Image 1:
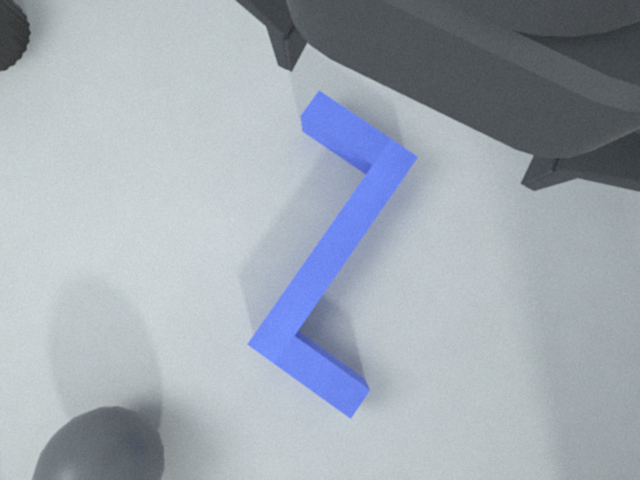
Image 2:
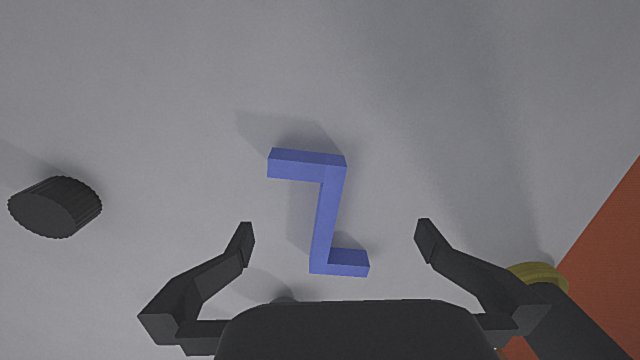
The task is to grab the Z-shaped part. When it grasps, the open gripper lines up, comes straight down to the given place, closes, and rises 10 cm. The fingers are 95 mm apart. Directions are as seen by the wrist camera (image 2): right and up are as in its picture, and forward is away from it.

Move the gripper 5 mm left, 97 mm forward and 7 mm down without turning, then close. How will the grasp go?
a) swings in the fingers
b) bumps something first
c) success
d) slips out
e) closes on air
c

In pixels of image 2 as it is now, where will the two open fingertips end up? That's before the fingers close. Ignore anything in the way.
[276, 216] and [370, 214]

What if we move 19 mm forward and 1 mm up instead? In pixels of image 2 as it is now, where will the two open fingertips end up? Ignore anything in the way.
[261, 223] and [404, 220]

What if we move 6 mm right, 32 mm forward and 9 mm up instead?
[275, 208] and [405, 206]

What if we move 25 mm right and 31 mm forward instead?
[301, 221] and [432, 219]

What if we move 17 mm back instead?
[243, 238] and [429, 234]

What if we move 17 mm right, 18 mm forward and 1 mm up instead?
[287, 223] and [429, 220]

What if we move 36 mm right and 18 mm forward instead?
[315, 225] and [458, 222]
